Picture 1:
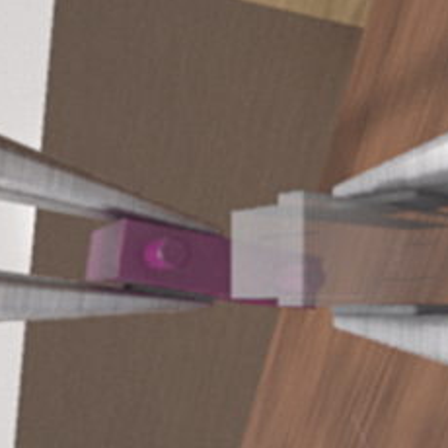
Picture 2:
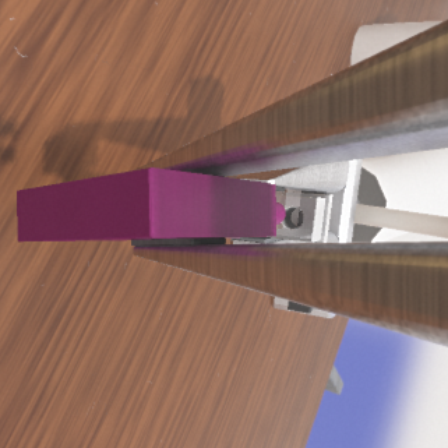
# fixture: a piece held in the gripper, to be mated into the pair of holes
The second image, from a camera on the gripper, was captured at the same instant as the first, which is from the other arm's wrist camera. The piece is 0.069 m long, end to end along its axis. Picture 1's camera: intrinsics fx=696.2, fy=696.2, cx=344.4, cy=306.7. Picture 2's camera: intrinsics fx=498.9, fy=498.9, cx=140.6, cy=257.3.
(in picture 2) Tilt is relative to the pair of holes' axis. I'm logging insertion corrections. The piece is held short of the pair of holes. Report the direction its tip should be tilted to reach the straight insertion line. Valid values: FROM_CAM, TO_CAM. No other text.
FROM_CAM

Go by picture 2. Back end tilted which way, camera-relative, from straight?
Away from the camera.

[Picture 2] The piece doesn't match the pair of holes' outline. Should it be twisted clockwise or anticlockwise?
clockwise

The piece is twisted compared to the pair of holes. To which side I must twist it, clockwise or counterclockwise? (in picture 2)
Clockwise

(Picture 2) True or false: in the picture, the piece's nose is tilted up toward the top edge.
False

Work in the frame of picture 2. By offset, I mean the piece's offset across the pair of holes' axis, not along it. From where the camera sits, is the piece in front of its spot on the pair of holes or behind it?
in front

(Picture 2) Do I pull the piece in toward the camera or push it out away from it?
Push it out away from the camera, 2.9 mm.
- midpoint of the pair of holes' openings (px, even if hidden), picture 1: (330, 260)
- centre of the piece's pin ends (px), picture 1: (247, 265)
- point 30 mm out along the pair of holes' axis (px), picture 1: (251, 264)
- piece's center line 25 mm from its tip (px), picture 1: (216, 267)
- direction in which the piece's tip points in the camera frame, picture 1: [0.47, 0.03, -0.88]
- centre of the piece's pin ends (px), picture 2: (229, 216)
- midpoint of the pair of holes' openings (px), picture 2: (245, 213)
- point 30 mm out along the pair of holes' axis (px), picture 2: (218, 214)
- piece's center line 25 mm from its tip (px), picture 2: (183, 214)
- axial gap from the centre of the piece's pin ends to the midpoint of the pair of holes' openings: 27.6 mm
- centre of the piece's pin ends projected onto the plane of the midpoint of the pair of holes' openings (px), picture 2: (252, 215)
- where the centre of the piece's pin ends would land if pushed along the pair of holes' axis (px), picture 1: (320, 261)
